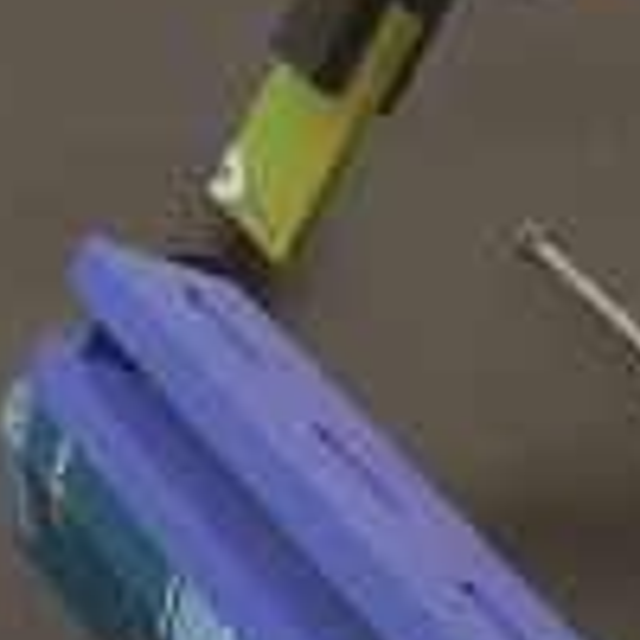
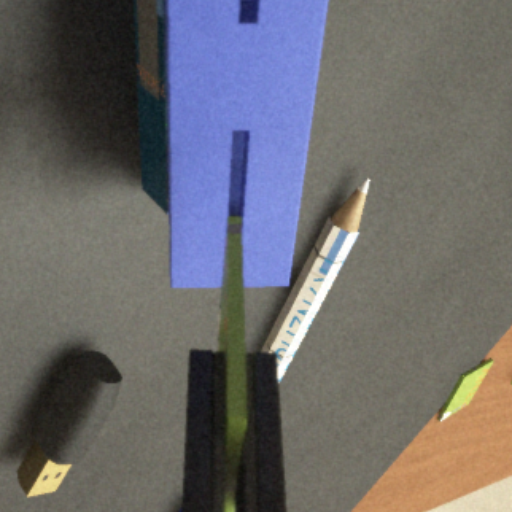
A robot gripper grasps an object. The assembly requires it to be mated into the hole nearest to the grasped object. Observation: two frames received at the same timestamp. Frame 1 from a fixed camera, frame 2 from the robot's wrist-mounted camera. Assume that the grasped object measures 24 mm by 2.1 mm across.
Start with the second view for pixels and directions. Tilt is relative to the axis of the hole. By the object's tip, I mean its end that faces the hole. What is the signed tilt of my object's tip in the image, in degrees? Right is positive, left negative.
3°

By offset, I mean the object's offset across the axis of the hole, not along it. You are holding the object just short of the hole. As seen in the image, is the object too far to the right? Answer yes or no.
No

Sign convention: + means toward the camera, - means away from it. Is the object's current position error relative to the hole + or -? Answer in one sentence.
The error is -.

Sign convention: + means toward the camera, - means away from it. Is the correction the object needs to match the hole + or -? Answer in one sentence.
The correction is +.

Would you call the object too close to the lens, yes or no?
No
